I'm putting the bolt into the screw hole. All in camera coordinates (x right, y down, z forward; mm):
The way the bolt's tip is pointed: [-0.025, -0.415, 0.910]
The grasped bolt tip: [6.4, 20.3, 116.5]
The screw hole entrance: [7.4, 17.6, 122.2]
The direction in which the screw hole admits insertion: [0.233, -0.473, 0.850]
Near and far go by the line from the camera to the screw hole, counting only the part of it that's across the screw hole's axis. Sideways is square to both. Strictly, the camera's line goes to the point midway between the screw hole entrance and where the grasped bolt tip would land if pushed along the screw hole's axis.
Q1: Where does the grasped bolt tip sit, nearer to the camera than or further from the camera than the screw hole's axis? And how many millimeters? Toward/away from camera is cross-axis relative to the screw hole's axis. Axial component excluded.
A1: 0.5 mm nearer
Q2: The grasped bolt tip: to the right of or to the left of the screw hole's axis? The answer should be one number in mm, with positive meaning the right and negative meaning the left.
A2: 0.4
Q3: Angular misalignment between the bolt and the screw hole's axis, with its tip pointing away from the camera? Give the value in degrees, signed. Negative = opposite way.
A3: 8
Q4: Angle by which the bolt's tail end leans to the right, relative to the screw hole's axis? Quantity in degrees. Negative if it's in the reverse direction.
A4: 14
